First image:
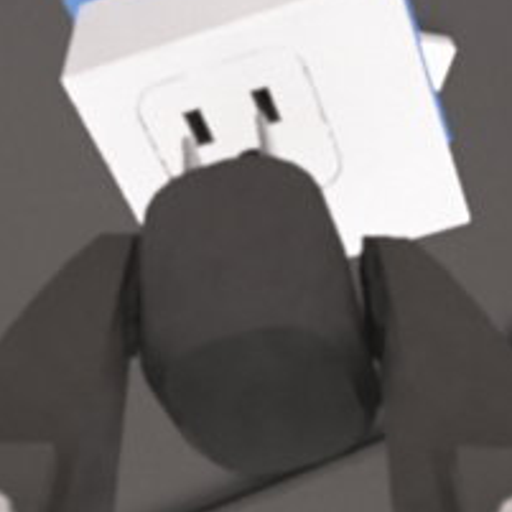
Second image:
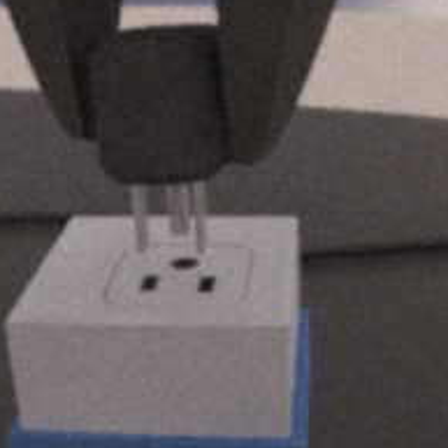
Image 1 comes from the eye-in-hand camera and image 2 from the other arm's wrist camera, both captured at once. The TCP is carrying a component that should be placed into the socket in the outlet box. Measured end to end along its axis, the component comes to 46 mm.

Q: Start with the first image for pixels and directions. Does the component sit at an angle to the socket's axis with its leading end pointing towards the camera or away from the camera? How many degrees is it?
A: towards, 4°

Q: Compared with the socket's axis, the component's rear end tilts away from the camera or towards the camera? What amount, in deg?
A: away, 4°

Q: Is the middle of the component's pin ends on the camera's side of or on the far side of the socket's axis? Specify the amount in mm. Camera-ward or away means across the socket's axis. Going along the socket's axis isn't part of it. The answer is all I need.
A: camera's side, 3 mm

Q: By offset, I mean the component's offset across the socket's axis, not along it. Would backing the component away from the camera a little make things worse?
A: No

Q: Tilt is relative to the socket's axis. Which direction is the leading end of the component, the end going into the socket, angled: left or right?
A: left

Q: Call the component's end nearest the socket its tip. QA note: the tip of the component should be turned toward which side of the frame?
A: Right
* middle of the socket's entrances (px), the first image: [241, 138]
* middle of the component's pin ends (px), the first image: [237, 157]
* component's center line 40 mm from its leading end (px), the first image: [263, 366]
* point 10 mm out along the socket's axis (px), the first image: [244, 174]
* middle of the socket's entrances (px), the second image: [181, 273]
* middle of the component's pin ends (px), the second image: [176, 241]
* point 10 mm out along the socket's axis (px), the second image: [178, 232]
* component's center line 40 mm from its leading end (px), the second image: [162, 58]
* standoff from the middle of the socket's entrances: 9 mm
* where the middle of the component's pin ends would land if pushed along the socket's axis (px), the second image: [179, 280]
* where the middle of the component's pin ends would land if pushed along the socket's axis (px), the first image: [235, 124]
